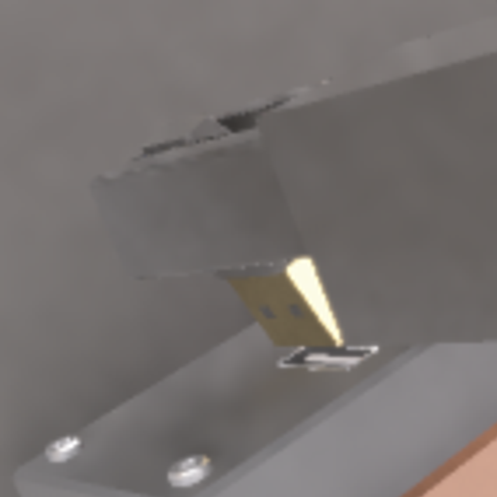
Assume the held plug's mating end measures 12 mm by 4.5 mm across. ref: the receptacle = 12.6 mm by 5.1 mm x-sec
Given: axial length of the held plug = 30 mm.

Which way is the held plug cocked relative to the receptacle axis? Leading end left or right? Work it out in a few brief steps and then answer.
Leading end at [317, 334]
30 mm back along its center line: [175, 133]
If it were straight, that would be at [230, 95]
The difference has a component of 64.1 px left
At about 9.02 px/mm, that's 64.1 / 9.02 = 7.1 mm
Its back end leans asin(7.1 / 30) = 14° that way, so its leading end points right
So: Right
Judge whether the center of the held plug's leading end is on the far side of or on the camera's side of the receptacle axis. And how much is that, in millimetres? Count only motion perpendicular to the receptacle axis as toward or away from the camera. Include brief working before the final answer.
Leading end at [317, 334], receptacle at [325, 356]
Gap along the axis ≈ 2.9 mm
Pushed straight in, it lands at [325, 356]
Its miss has a component of 0.1 px away from the camera
Scale that way ≈ 2.62 px/mm
Offset = 0.1 / 2.62 = 0.0 mm
So: 0.0 mm
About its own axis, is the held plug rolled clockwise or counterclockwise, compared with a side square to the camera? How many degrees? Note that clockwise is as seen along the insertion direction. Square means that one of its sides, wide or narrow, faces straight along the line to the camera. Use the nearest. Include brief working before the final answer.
Across its leading end, its midline runs from [306, 347] to [327, 322]
Square to the camera, that would run from [302, 345] to [332, 323]
So it's rolled about 33° counterclockwise
So: 33° counterclockwise
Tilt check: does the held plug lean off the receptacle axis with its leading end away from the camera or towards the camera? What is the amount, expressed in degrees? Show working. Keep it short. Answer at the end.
If it were straight, the held plug would be seen about 73° from end-on
It's seen about 64° from end-on
Its back end leans 73 - 64 = 9° towards the camera, so its leading end points away from the camera
So: 9° away
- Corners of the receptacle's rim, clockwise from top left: [278, 364], [306, 345], [375, 348], [346, 368]
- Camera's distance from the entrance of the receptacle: 15.6 cm
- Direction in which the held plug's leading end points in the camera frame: [0.55, 0.72, 0.42]
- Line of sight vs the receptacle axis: 72°
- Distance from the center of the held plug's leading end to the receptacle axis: 0.1 mm
